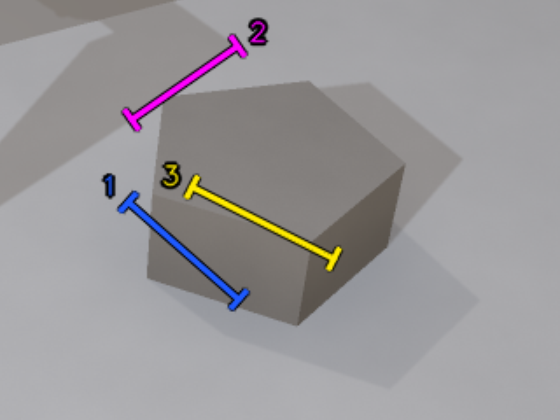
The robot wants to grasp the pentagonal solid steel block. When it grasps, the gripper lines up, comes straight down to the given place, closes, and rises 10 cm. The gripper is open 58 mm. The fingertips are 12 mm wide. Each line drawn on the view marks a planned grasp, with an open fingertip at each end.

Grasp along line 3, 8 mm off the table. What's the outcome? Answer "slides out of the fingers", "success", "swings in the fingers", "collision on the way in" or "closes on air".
collision on the way in
